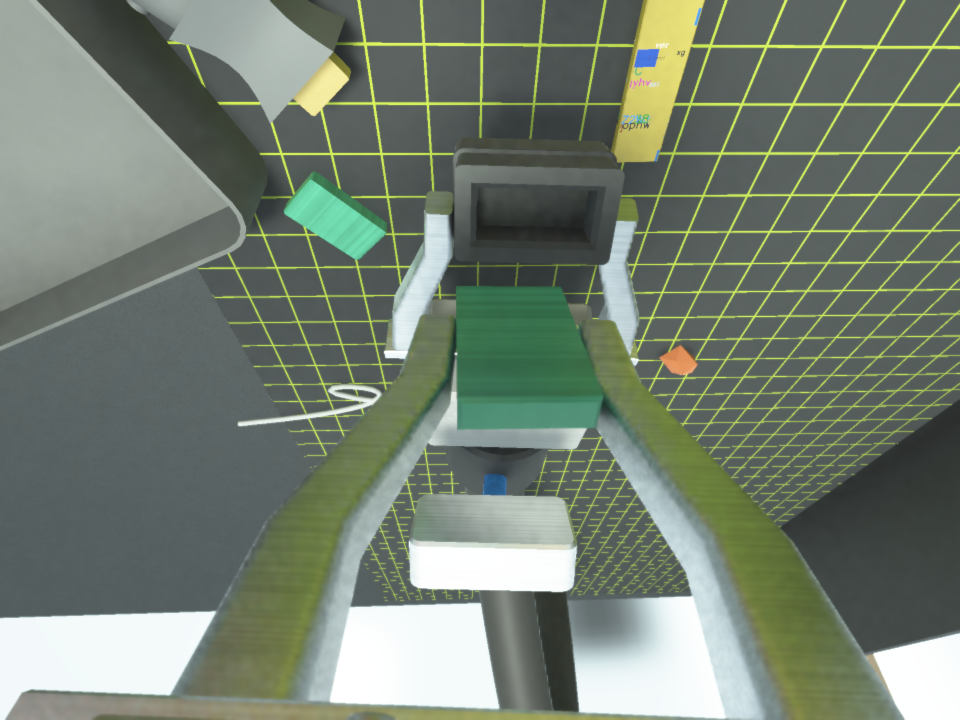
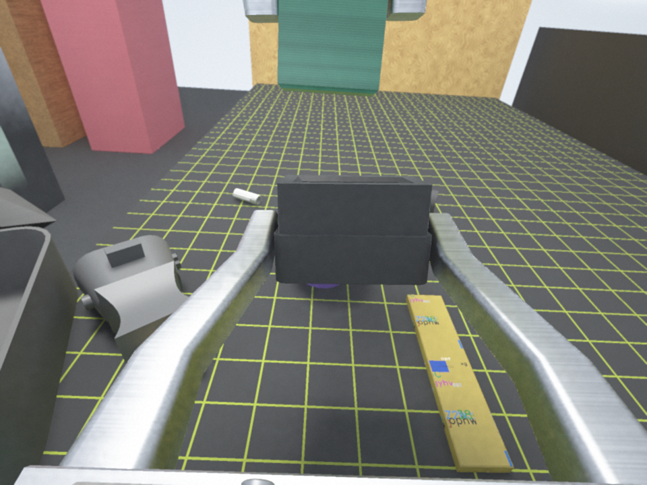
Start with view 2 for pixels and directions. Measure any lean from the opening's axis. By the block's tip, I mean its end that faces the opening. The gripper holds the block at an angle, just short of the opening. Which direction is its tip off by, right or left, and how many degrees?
Left, 3.1 degrees
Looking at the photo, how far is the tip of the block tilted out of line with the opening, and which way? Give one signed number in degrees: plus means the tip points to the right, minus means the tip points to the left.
-3.1°
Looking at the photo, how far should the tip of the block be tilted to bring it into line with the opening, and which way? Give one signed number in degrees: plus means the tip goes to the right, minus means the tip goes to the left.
3.1°
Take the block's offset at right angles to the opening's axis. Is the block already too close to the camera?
Yes
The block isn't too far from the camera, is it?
No, it isn't.
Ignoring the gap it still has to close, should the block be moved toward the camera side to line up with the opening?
No
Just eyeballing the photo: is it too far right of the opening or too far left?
It's too far left.
